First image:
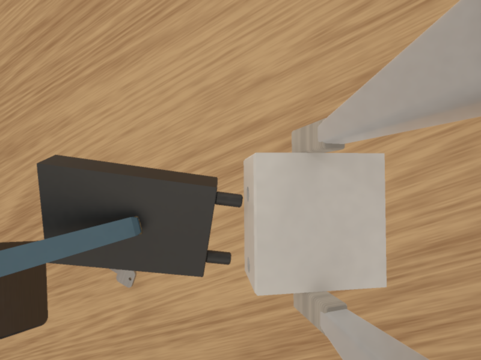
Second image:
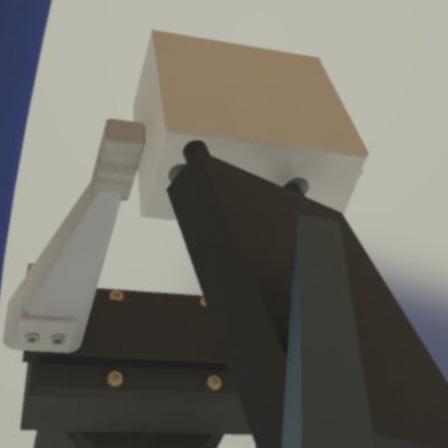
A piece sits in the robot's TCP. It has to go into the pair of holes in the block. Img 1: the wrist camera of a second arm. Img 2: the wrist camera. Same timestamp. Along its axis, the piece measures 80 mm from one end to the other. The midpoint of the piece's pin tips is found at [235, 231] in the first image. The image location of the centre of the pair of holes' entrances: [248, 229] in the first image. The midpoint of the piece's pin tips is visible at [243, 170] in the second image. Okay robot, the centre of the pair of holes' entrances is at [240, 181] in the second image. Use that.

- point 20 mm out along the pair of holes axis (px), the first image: [202, 231]
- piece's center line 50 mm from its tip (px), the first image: [123, 218]
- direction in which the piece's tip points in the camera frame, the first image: [0.98, 0.14, 0.12]
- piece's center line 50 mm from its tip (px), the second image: [320, 326]
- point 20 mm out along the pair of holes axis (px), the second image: [254, 233]
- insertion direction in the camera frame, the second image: [-0.18, -0.45, 0.87]
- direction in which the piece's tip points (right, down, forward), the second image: [-0.32, -0.47, 0.82]
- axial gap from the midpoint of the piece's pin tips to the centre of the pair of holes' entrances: 4.7 mm
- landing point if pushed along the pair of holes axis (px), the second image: [240, 159]
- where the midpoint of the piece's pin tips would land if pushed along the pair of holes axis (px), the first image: [245, 230]
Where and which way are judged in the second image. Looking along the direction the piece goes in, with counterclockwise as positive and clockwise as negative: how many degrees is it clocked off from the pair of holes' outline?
-22.1°
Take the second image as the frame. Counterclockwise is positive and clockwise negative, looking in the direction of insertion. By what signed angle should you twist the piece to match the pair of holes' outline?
+22.1°
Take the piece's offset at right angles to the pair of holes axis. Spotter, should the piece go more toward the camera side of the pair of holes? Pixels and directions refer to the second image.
No
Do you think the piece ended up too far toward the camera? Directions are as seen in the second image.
Yes
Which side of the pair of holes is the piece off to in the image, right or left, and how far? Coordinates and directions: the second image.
Right, 1.5 mm
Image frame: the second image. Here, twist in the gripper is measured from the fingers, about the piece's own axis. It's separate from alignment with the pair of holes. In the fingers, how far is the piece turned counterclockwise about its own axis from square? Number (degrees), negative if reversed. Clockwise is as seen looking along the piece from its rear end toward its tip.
-27.9
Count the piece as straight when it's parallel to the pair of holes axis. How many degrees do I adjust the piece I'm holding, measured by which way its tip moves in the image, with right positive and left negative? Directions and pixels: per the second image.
7.5°
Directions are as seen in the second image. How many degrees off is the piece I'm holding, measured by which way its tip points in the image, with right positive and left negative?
-7.5°
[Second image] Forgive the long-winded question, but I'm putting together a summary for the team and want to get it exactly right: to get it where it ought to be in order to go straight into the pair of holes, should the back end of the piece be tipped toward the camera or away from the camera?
Toward
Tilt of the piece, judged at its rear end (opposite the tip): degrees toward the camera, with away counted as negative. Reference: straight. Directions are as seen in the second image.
-3.7°
